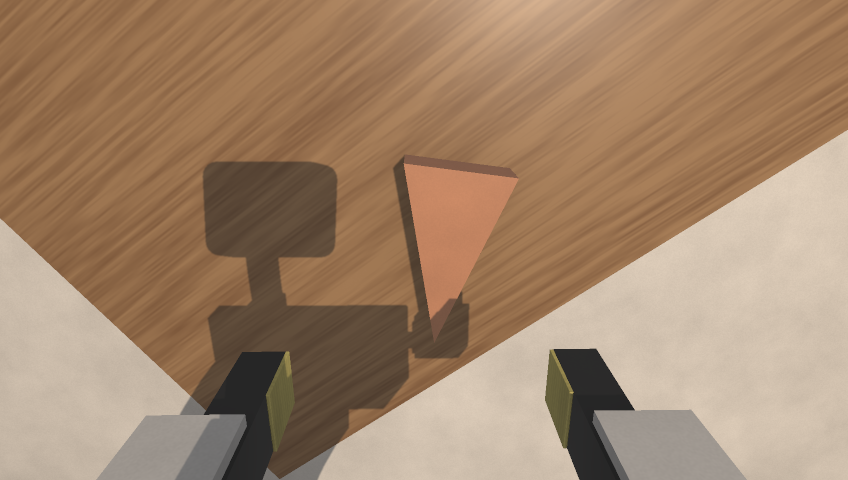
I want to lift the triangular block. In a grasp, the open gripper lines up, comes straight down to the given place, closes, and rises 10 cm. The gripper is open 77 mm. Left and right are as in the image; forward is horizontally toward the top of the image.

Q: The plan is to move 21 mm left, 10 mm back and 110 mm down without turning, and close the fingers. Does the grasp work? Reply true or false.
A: false
